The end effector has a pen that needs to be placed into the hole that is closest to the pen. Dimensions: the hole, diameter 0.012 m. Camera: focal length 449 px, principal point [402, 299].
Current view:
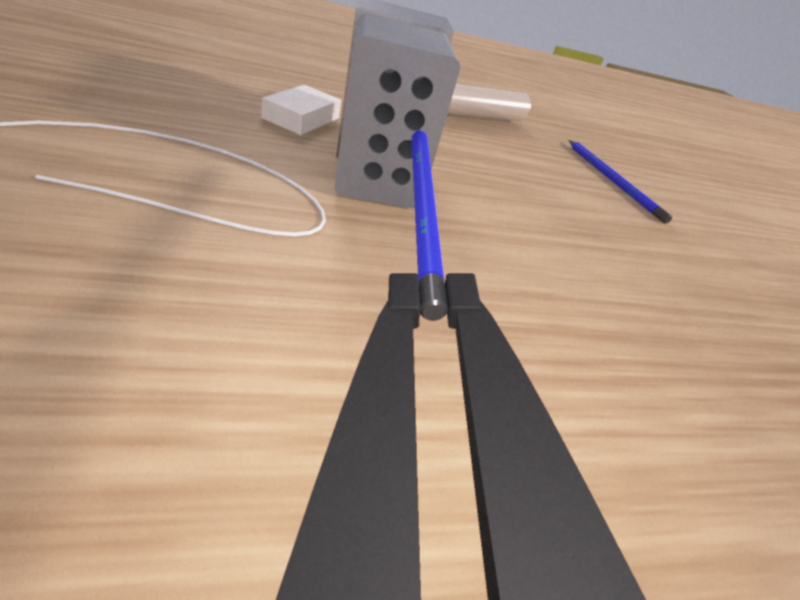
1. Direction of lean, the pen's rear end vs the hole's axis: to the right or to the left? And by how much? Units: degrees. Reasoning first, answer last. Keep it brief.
Leading end at [418, 129]
50 mm back along its center line: [422, 170]
If it were straight, that would be at [426, 172]
The difference has a component of 3.6 px to the left
At about 2.2 px/mm, that's 3.6 / 2.2 = 1.6 mm
Its rear end leans asin(1.6 / 50) = 2° that way, so its leading end points to the right
Answer: Left, 2°

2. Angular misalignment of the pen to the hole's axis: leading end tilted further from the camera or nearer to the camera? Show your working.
If it were straight, the pen would be seen about 22° from end-on
It's seen about 20° from end-on
Its rear end leans 22 - 20 = 2° nearer to the camera, so its leading end points further from the camera
Answer: Further

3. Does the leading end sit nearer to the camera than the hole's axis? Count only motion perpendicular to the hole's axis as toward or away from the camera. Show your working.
Leading end at [418, 129], hole at [414, 120]
Gap along the axis ≈ 16.8 mm
Pushed straight in, it lands at [416, 118]
Its miss has a component of 1.6 px nearer to the camera
Scale that way ≈ 1.77 px/mm
Offset = 1.6 / 1.77 = 0.9 mm
Answer: Yes
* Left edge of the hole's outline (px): [404, 122]
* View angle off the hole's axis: 21°
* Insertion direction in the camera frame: [-0.04, -0.67, 0.74]
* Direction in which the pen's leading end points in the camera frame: [0.00, -0.65, 0.76]
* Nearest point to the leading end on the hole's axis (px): [416, 132]
